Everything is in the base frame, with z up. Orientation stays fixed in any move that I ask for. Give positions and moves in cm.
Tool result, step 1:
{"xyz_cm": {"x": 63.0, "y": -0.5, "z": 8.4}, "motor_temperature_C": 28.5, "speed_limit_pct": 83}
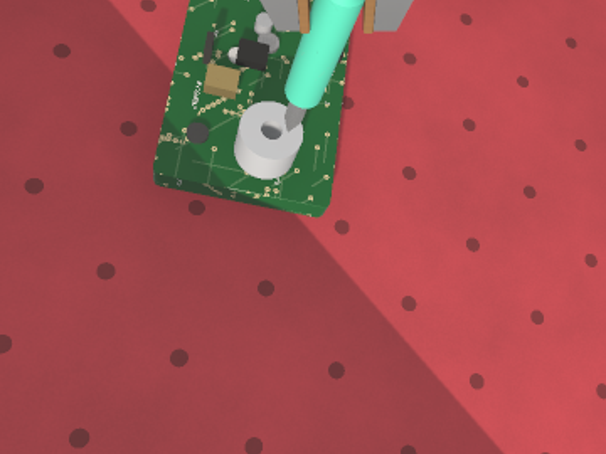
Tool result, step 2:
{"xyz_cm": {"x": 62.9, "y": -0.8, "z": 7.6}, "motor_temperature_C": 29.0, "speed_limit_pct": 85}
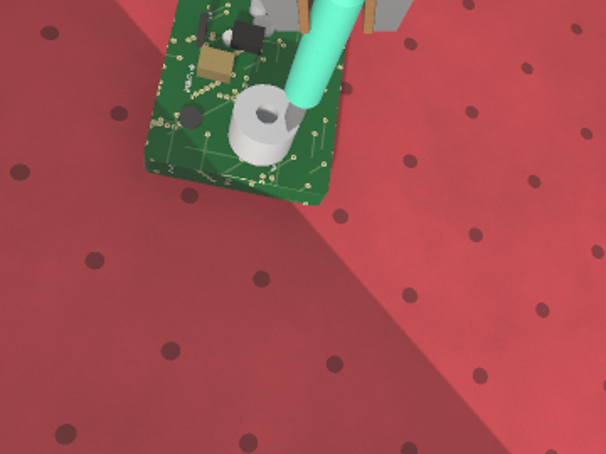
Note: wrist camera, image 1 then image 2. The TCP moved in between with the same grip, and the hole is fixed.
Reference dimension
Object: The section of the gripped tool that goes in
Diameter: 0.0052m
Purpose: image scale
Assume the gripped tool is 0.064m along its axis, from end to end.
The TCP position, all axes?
{"x": 62.9, "y": -0.8, "z": 7.6}

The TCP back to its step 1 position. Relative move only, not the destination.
{"x": 0.1, "y": 0.3, "z": 0.8}

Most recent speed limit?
85%
